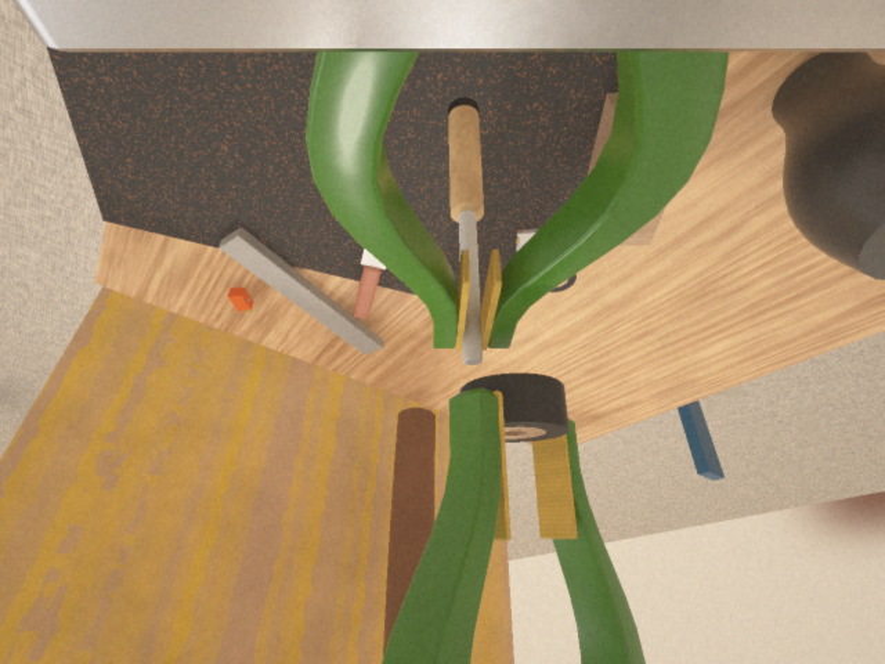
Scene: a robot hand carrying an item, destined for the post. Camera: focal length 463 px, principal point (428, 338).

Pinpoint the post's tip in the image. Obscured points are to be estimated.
(472, 362)

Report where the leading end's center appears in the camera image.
(511, 388)

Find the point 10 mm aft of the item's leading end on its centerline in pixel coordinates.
(513, 418)

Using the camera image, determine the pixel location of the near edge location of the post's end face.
(472, 359)

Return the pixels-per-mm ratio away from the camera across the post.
1.0

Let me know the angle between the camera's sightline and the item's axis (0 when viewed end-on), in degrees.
74°

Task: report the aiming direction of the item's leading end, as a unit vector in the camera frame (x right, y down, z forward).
[0.00, -0.92, 0.38]

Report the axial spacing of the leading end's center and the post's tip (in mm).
8.4 mm

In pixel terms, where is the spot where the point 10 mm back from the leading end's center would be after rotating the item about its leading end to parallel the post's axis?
(513, 418)

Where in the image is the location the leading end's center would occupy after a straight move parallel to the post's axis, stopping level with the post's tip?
(509, 363)

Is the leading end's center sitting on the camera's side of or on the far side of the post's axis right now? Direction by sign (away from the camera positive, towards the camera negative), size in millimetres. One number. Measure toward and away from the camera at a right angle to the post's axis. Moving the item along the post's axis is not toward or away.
2.7

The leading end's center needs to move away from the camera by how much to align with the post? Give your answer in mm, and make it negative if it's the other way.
-2.7

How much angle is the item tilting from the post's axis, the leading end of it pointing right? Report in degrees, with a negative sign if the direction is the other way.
0

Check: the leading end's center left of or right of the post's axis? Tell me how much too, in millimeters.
right, 11.8 mm

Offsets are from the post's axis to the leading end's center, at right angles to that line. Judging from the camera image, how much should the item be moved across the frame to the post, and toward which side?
11.8 mm toward the left
